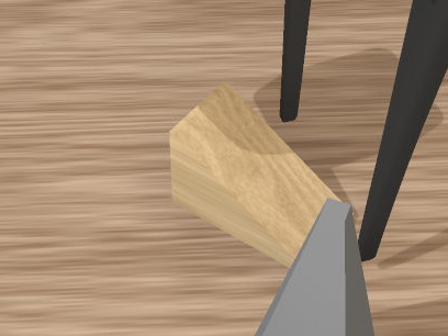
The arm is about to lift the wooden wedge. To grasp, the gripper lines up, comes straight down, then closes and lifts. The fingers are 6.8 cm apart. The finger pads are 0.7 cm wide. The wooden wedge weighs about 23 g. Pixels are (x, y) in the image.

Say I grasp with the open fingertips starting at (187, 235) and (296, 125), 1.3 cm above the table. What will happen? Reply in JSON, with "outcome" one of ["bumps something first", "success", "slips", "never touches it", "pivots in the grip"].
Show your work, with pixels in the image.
Way in: clear.
The fingers overlap it by 1.4 cm from their tips.
Width at the pads: 3.2 cm
Once gripped, the pads press on it head-on.
Weight: about 23 g
Center of mass: (244, 177), 0.0 cm horizontally from the middle of where it's gripped
The pads can hold that.
Answer: {"outcome": "success"}
